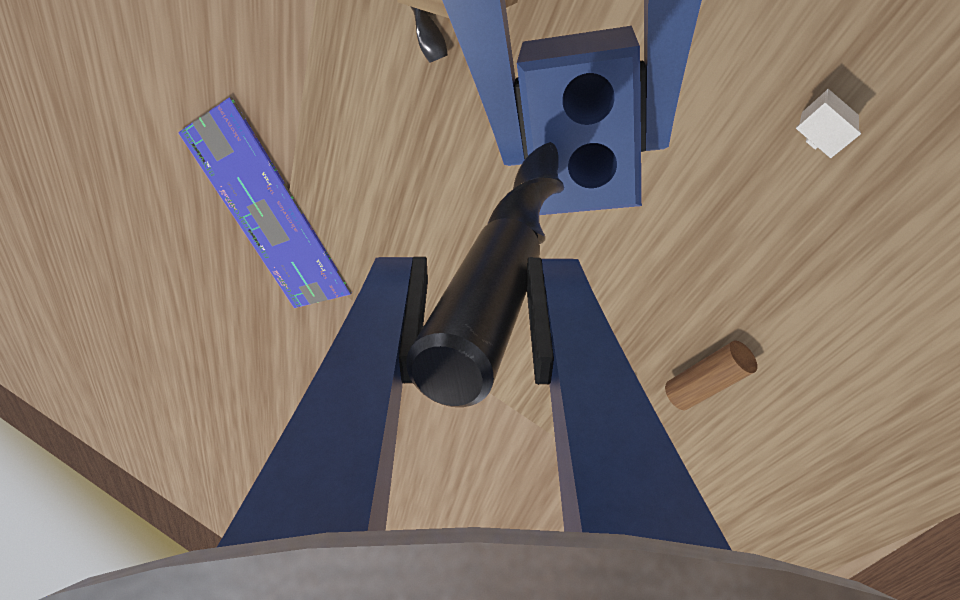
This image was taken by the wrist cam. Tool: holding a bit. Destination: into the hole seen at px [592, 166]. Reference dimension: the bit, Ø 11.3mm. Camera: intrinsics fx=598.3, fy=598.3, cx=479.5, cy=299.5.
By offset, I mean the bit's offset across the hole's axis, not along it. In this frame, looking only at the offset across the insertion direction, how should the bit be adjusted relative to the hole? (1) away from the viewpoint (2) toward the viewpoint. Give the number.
1
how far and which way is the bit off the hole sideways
10.7 mm left
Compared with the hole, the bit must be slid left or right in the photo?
Right
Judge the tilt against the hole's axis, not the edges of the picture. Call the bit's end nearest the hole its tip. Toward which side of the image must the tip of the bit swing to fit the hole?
Left
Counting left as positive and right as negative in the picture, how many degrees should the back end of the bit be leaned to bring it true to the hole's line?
-6°
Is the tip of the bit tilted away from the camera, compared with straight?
Yes
